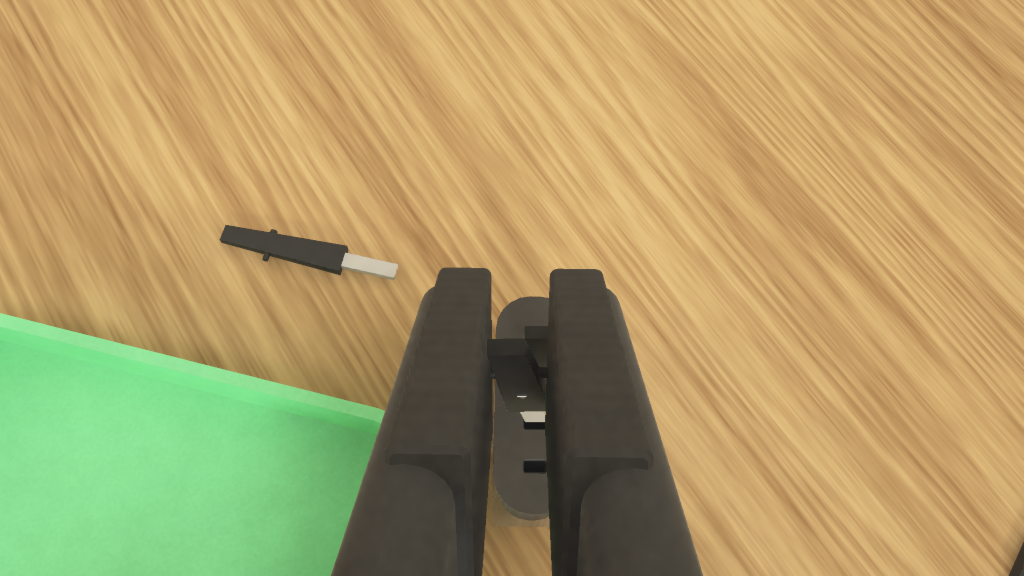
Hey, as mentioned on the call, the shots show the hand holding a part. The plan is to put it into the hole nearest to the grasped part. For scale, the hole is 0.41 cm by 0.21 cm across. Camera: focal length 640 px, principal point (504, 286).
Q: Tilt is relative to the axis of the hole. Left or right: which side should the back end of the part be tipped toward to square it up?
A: Right

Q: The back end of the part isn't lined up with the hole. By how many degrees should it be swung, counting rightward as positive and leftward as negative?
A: +5.9°

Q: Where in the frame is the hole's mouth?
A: (534, 422)

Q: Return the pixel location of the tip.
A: (535, 416)

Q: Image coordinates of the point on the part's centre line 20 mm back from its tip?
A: (525, 392)

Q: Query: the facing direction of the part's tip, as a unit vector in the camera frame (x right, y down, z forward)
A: [0.12, 0.37, 0.92]

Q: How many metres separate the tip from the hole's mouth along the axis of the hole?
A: Hard to tell from nearly end-on: probably 0.0000 to 0.0080 m. A look from the side would help.

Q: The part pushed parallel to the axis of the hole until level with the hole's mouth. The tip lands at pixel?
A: (535, 422)
